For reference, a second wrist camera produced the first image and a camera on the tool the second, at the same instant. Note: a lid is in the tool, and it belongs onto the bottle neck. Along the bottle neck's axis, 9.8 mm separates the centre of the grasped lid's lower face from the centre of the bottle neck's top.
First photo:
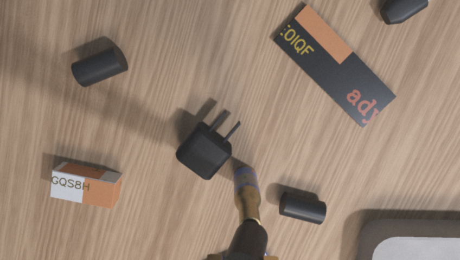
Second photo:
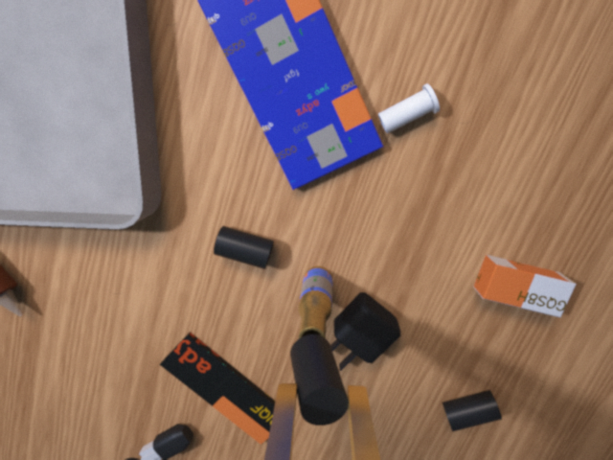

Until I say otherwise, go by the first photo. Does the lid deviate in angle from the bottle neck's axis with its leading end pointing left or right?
Right
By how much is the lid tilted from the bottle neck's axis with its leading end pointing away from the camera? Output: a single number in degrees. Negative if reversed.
7
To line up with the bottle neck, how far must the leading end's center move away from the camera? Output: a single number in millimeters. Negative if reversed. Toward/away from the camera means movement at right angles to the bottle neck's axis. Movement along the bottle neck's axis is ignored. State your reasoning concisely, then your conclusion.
The first photo: leading end at (251, 236), bottle neck at (250, 226)
The second photo: leading end at (310, 351), bottle neck at (311, 339)
Let g be the gap along the axis, d the offset away from the first photo's camera, and s the offset to the right in the first photo
s ≈ 0.0 mm
In the first photo it looks 5.4 mm out along the axis: 0.54 g + 0.84 d = 5.4
In the second photo it looks 5.0 mm out along the axis: 0.52 g - 0.84 d + 0.17 s = 5.0
Solving: g = 9.8 mm, d = 0.1 mm
Answer: -0.1
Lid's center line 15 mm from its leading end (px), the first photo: (246, 251)
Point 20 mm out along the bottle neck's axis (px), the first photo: (252, 248)
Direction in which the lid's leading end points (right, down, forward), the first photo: [0.22, -0.18, 0.96]
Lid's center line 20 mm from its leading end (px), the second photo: (318, 384)
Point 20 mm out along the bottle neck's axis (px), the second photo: (309, 365)
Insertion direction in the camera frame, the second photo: [0.07, -0.28, 0.96]
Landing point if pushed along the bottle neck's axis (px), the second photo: (311, 339)
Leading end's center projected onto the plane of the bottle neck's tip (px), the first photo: (250, 226)
